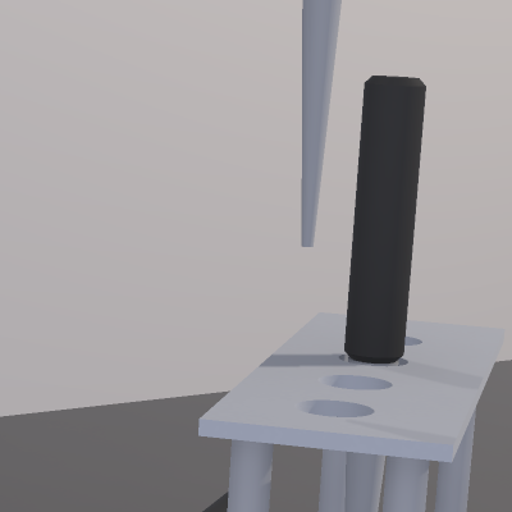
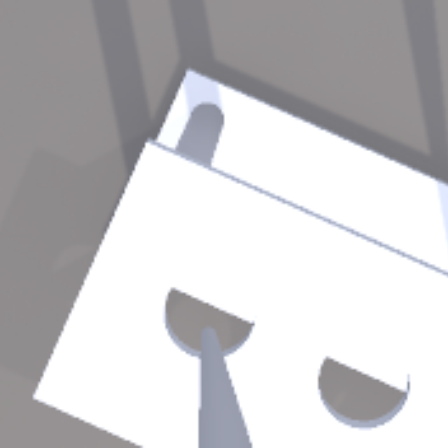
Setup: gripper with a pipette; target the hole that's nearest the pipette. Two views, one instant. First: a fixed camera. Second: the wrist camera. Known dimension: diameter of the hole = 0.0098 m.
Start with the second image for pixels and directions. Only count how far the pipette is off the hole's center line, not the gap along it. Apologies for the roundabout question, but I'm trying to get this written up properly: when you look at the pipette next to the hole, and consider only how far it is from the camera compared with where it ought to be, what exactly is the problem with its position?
It's too close to the camera
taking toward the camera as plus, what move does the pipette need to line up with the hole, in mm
-4.6 mm
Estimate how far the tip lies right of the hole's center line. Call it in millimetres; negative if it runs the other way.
0.3
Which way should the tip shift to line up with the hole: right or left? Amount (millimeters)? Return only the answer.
0.3 mm left
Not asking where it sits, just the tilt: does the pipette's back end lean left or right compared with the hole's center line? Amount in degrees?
7° right
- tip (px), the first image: [307, 246]
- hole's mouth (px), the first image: [334, 408]
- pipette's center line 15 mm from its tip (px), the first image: [314, 120]
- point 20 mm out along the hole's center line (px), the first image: [346, 245]
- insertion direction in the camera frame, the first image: [-0.05, 0.97, 0.23]
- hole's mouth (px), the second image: [209, 313]
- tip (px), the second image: [208, 334]
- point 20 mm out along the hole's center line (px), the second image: [194, 385]
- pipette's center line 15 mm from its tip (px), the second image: [218, 403]
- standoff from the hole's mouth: 19.5 mm
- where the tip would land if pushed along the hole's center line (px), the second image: [221, 271]
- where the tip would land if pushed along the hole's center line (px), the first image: [296, 405]
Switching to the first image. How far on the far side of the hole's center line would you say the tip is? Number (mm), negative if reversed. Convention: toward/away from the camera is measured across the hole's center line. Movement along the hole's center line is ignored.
0.0
